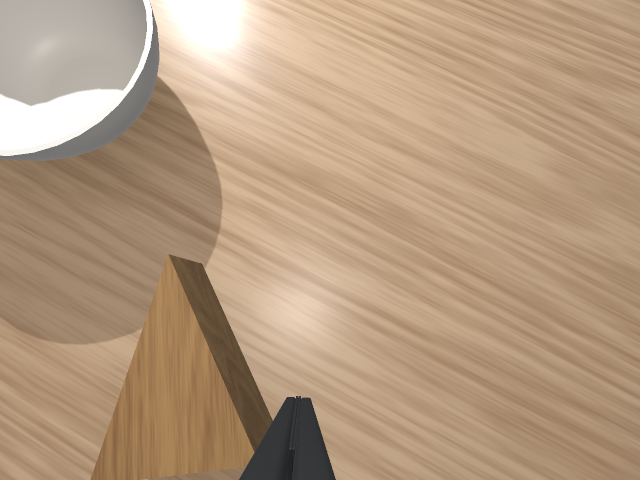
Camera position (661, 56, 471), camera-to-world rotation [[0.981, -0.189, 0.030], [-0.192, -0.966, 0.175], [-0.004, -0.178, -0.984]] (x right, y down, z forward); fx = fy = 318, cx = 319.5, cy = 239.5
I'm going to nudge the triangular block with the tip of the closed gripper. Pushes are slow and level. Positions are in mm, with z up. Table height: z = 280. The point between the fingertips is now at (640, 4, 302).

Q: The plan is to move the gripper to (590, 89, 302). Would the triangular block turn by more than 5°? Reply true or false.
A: true

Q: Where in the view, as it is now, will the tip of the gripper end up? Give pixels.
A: (177, 262)

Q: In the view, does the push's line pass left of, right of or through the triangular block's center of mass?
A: Right of it
